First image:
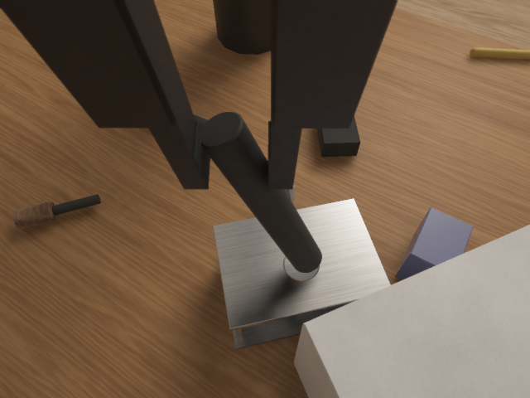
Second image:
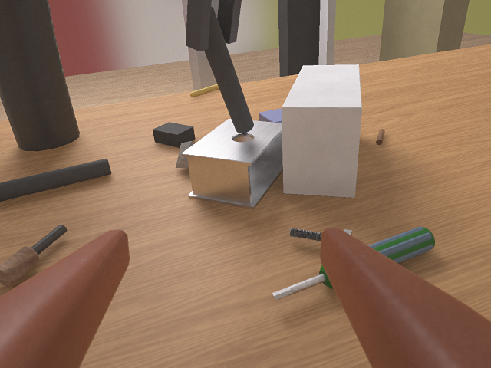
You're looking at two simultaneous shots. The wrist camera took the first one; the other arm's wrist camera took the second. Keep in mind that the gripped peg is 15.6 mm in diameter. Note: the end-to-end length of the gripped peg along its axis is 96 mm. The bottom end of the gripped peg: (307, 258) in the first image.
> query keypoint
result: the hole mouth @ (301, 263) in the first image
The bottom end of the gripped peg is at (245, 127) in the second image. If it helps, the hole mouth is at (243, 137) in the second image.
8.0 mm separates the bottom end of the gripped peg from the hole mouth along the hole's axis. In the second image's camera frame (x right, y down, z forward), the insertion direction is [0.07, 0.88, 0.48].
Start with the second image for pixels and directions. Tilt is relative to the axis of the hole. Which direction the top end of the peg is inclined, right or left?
It is inclined to the left.
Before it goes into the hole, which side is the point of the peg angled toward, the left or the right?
It's angled toward the right.
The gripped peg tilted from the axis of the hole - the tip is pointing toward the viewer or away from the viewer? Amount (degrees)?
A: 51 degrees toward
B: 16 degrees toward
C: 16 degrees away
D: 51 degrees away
C
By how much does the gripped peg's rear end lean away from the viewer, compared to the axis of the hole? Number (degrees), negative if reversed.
-16
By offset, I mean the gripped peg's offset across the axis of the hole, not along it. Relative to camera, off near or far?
Far
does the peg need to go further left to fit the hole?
yes
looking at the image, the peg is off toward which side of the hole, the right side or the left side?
the right side
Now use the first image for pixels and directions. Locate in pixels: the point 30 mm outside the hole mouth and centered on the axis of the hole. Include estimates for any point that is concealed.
(305, 235)
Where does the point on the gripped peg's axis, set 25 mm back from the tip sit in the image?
(291, 235)
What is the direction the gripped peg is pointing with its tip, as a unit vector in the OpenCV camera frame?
[0.36, 0.55, 0.76]
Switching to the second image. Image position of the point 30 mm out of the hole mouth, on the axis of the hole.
(240, 101)
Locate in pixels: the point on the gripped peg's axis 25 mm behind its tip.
(235, 102)
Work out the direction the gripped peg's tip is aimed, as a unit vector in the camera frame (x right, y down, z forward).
[0.29, 0.67, 0.68]
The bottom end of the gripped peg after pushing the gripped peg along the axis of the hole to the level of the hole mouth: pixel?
(245, 136)
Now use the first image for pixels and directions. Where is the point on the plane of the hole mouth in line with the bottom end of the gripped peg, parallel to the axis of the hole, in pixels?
(306, 265)
